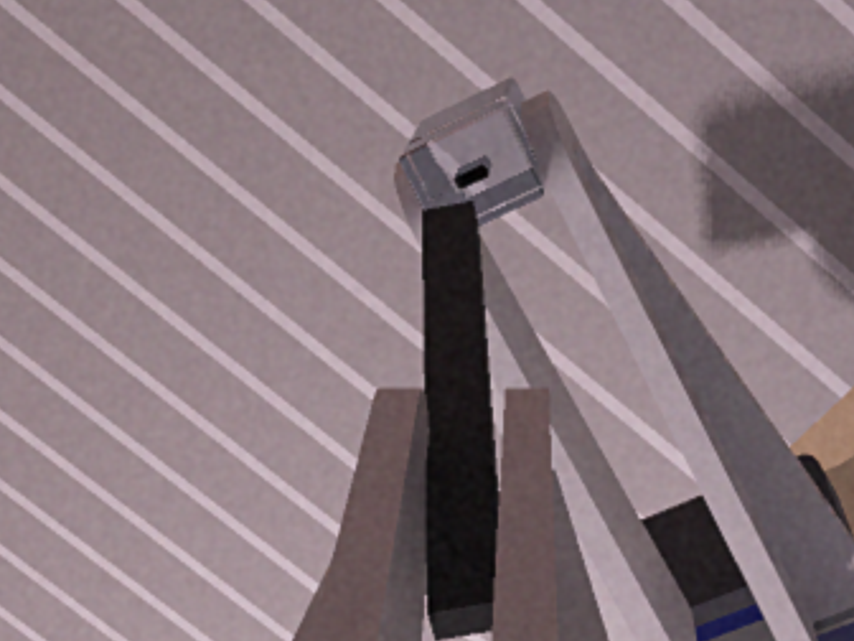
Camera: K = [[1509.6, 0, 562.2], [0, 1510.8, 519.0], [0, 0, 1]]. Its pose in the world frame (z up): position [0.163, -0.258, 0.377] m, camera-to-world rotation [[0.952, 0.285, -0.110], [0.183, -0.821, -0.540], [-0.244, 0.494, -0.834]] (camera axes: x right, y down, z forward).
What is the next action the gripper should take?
Tilt the grasped insert's back end 6.5° left and 12.5° toward the top of the picture, pivoting on its tip. Roll it 15.9° counterclockwise, as seen from its back end. Shift the grasped insert 2.2 mm right and 1.1 mm toward the top of the picture. Then guide it straight in.

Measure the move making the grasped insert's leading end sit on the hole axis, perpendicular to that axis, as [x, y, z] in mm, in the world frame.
[1.9, 1.5, -0.5]

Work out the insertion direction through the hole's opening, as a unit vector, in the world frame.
[-0.19, -0.11, -0.97]

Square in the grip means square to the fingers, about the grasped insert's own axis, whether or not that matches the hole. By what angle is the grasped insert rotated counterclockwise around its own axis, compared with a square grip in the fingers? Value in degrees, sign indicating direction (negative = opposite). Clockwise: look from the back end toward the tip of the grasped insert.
+9.2

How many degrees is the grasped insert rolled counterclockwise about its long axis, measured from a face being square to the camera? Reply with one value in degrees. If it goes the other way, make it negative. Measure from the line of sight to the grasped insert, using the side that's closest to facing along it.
+9.5

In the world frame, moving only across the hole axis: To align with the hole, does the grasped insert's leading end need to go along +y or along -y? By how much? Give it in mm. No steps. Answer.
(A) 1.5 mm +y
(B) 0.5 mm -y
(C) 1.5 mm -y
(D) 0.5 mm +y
A
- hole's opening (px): [471, 177]
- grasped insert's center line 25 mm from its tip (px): [453, 299]
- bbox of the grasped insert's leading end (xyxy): [431, 190, 467, 207]
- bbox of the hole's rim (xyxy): [454, 164, 489, 189]
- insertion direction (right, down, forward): [0.03, -0.44, 0.90]
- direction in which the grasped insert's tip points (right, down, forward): [-0.08, -0.63, 0.78]

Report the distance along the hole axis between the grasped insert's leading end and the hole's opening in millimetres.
Unclear from nearly end-on: about 0 to 21 mm. A look from the side would help.
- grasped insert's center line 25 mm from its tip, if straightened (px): [427, 255]
